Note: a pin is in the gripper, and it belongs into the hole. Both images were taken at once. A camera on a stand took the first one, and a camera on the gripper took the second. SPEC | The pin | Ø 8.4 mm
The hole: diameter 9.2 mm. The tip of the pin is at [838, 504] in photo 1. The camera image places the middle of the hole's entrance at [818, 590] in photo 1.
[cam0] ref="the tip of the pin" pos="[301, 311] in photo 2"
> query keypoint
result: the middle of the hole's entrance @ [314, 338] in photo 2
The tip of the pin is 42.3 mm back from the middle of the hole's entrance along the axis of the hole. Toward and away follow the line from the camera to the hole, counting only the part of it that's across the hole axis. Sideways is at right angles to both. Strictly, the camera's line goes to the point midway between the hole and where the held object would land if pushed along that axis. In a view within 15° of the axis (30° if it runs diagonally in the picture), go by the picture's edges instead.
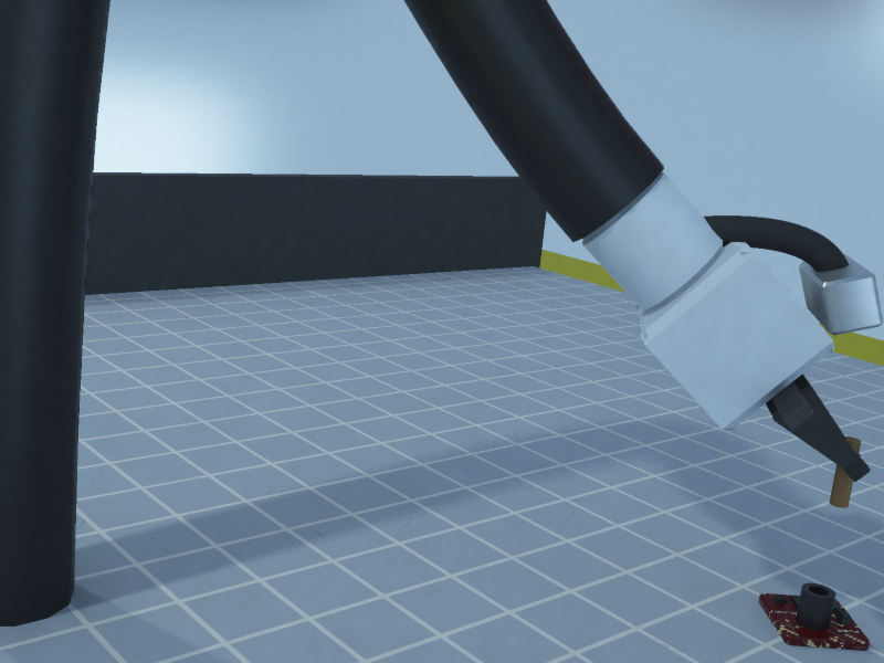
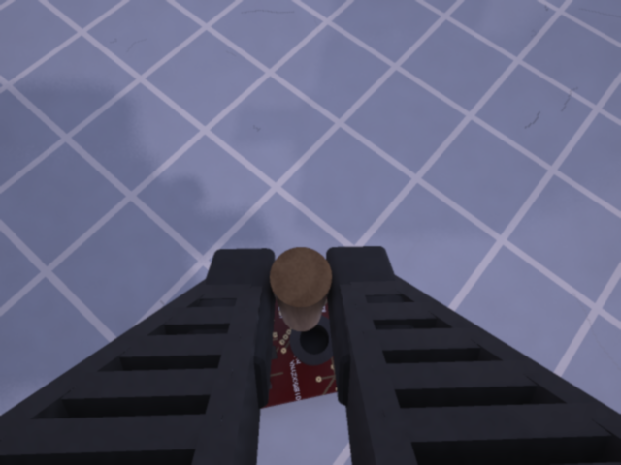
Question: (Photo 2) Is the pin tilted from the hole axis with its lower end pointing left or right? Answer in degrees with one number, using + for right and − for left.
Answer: 0.0

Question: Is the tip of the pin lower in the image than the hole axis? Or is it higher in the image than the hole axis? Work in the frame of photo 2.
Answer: higher

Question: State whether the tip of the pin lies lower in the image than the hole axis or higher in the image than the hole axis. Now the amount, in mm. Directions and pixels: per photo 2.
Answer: higher, 2.3 mm

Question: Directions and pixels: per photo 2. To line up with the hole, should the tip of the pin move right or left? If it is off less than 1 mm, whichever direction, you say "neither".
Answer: right

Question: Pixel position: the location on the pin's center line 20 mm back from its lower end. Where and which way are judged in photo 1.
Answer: [846, 463]

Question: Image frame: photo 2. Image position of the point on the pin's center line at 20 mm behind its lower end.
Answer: [301, 292]

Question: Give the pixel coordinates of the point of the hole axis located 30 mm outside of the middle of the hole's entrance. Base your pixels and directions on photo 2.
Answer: [317, 328]

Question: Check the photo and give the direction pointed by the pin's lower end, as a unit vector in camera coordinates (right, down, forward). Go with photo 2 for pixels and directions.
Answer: [-0.02, 0.34, 0.94]

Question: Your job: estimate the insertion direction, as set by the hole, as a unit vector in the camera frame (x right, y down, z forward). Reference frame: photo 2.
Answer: [-0.02, 0.34, 0.94]

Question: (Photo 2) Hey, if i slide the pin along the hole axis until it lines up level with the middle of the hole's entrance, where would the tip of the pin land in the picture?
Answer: [301, 331]

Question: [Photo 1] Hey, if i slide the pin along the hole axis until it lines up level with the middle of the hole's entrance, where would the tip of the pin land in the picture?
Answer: [822, 587]
